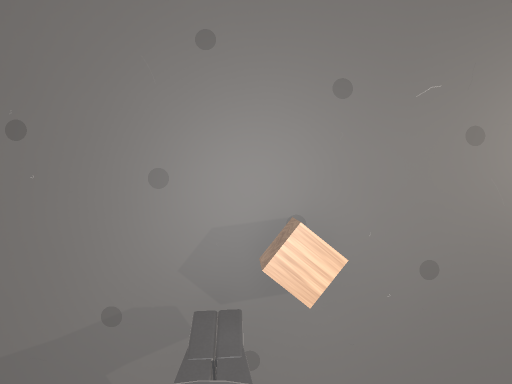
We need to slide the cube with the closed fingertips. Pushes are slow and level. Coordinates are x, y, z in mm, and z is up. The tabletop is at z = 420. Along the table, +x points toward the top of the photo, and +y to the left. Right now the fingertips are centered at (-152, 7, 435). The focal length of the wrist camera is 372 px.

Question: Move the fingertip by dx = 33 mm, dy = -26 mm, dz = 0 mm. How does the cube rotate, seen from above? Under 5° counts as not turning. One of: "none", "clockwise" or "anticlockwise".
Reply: clockwise
